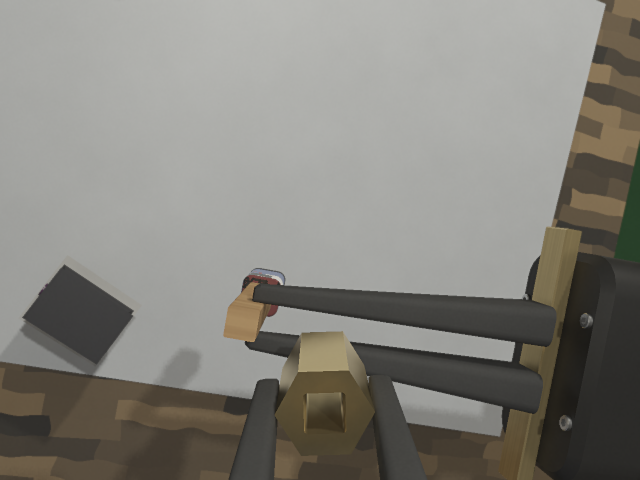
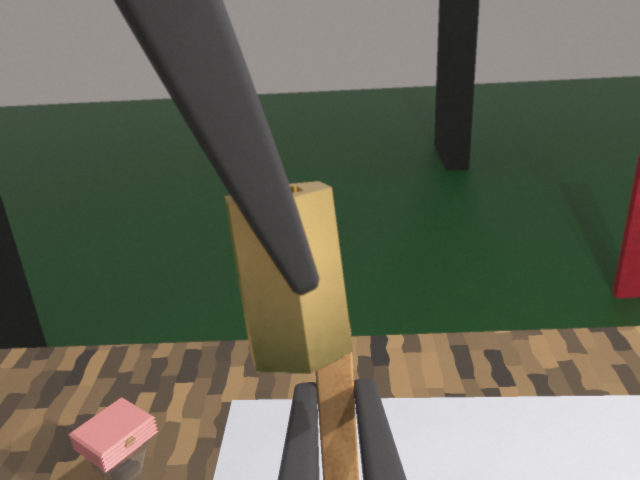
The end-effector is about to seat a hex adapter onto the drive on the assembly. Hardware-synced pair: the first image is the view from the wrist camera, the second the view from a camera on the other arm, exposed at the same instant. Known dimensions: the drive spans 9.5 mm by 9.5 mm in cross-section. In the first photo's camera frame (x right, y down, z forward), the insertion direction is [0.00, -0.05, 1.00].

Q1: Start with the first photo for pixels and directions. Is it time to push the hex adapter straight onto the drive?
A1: No. Tilt the hex adapter's back end 4 degrees up in the image, pivoting on its leading end. Roll it 12 degrees clockwise, as seen from its back end. Move the hex adapter 24 mm left and 11 mm up in the image. Then push it straight on.
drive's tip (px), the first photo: (241, 324)
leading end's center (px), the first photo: (323, 366)
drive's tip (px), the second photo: (331, 328)
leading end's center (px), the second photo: (300, 352)
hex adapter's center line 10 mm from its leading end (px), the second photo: (293, 308)
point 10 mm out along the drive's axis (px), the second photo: (329, 291)
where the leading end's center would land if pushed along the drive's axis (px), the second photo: (301, 371)
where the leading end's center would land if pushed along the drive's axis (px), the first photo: (323, 362)
